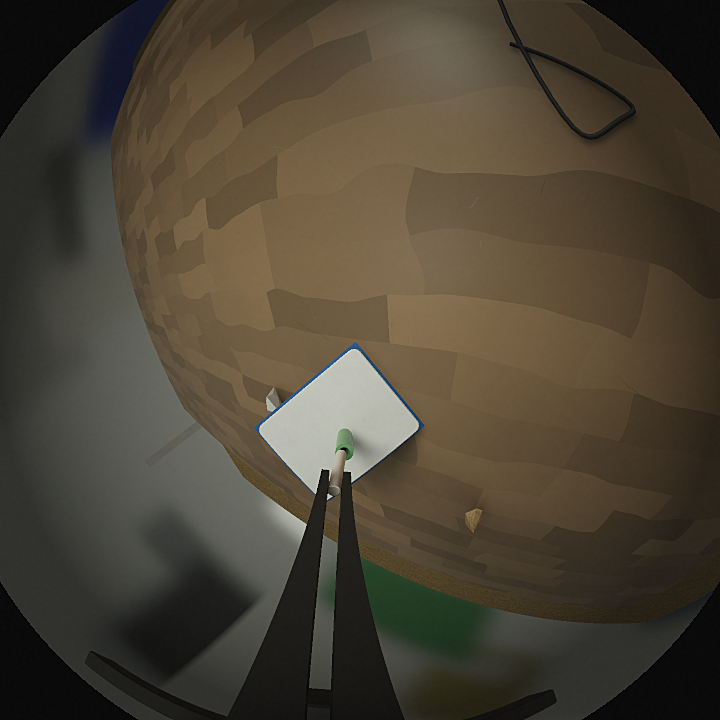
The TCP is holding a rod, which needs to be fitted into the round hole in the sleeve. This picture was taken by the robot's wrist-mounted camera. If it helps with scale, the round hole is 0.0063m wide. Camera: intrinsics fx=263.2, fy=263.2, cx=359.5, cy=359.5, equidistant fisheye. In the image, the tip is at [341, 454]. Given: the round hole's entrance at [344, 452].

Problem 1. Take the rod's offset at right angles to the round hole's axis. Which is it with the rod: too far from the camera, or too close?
Too close to the camera, 1 mm.
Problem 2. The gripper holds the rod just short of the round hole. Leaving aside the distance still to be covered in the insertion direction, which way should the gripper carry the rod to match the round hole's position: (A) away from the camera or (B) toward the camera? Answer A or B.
A
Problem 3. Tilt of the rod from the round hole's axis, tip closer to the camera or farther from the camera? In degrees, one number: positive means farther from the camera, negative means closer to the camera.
-5
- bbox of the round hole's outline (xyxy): [339, 447, 349, 457]
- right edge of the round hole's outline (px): [349, 452]
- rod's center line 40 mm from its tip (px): [334, 490]
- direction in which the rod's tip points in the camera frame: [0.02, -0.07, 1.00]
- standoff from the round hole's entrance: 7 mm
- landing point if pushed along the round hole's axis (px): [341, 450]
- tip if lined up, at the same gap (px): [344, 455]
